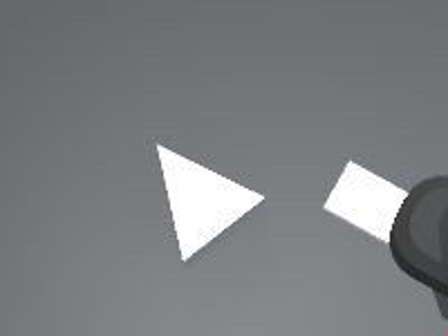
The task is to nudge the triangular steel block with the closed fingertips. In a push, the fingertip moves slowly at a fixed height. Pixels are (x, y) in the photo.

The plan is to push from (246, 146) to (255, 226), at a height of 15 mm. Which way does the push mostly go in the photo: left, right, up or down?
down

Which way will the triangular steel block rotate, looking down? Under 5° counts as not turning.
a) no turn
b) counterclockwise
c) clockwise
c
